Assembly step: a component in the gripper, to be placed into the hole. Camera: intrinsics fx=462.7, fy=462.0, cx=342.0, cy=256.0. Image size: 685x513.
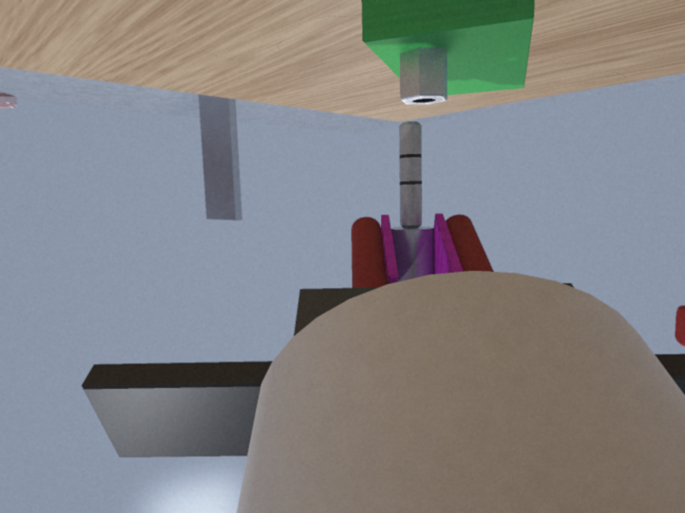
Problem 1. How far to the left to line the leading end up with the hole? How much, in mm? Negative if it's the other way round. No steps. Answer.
-3.8
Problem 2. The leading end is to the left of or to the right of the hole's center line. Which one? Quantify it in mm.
left, 3.8 mm
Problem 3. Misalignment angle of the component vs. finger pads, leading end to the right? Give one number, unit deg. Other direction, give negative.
0
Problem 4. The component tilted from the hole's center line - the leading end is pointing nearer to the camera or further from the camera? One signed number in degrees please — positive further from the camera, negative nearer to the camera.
0
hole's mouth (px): (423, 100)
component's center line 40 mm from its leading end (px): (411, 261)
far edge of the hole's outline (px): (423, 102)
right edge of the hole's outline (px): (435, 99)
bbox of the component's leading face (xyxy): [402, 121, 418, 123]
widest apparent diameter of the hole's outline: 24 px
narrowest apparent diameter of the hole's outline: 5 px
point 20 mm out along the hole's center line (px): (424, 171)
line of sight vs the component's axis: 82°
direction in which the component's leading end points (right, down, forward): [-0.03, -0.99, -0.13]
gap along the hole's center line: 6.1 mm
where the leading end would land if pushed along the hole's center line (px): (410, 100)
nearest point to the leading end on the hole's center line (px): (423, 122)
